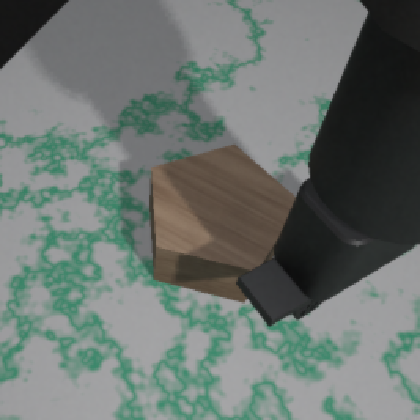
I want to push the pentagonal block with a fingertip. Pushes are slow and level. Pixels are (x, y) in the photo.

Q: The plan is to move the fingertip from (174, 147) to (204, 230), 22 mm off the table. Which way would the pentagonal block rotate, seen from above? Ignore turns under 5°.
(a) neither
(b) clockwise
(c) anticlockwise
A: c
